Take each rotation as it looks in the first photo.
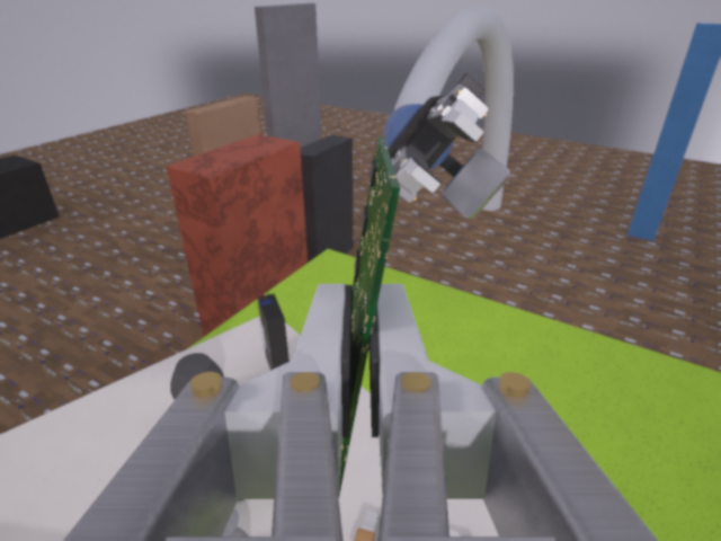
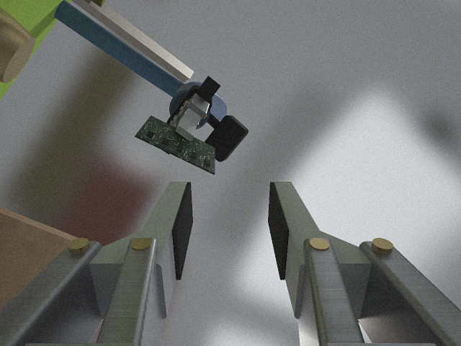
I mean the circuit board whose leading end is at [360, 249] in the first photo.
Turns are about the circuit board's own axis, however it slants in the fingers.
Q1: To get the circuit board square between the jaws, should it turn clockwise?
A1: No

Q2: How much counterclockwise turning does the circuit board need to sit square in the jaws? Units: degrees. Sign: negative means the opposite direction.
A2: +9
